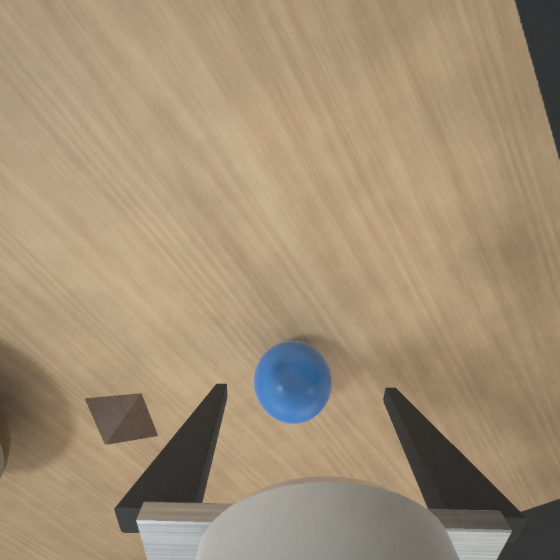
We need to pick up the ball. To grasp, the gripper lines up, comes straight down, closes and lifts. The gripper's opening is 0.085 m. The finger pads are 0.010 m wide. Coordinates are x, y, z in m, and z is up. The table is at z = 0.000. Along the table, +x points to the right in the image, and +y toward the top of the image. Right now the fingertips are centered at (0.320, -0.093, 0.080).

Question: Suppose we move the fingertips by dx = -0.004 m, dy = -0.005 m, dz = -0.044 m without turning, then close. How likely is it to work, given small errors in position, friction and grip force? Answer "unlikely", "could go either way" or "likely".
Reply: unlikely

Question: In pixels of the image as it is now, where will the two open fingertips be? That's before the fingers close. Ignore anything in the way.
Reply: (233, 349) and (356, 352)
